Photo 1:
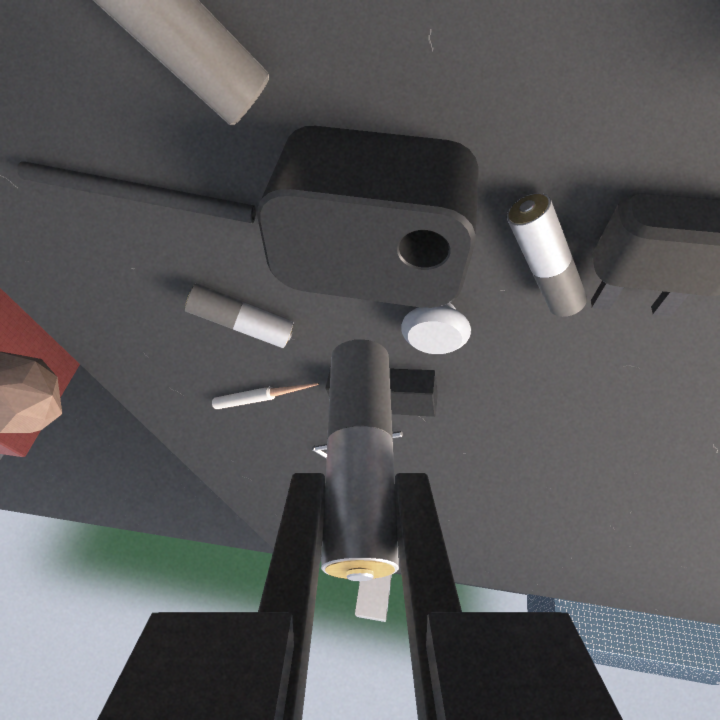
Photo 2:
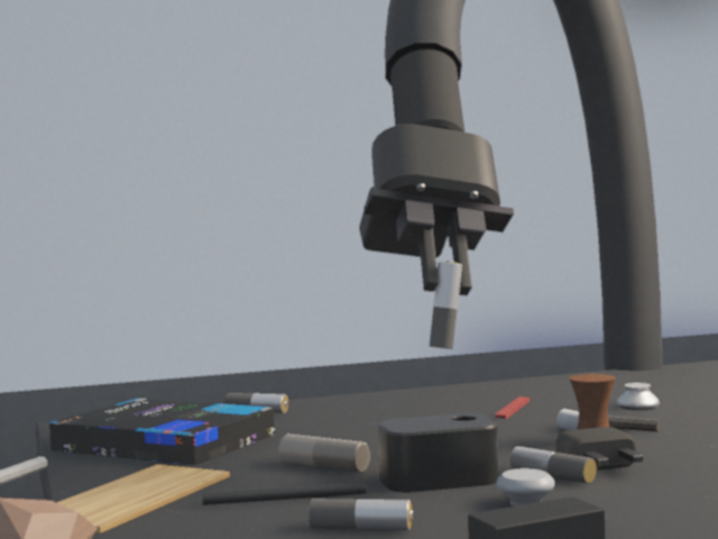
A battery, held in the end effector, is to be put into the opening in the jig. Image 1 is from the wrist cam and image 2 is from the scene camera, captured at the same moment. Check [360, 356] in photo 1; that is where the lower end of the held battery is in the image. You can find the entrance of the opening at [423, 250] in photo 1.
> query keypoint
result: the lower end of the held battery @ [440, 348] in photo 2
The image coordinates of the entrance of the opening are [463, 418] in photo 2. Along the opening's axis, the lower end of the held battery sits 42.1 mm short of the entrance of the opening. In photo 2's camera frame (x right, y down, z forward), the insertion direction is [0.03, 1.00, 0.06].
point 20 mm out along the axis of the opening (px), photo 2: [462, 384]
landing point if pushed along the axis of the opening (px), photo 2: [442, 419]
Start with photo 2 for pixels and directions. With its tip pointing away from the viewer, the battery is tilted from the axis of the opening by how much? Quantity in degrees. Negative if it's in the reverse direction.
-7
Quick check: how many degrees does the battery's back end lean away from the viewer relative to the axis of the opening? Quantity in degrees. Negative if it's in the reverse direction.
7
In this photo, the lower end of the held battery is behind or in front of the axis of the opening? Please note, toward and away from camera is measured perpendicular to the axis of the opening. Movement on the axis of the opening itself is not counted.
in front
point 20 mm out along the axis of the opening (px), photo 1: [416, 301]
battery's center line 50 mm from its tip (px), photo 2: [449, 263]
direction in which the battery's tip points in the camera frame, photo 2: [-0.11, 0.99, -0.05]
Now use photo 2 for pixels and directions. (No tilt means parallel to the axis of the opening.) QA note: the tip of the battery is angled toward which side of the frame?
Left
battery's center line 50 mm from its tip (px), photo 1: [360, 570]
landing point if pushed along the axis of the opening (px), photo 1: [383, 241]
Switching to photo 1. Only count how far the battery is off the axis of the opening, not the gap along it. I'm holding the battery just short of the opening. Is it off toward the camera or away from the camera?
It's off toward the camera.
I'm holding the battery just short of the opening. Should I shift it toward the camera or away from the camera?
I should shift it away from the camera.
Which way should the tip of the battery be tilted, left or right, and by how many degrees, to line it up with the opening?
Right, 9 degrees
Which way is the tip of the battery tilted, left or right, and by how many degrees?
Left, 9 degrees
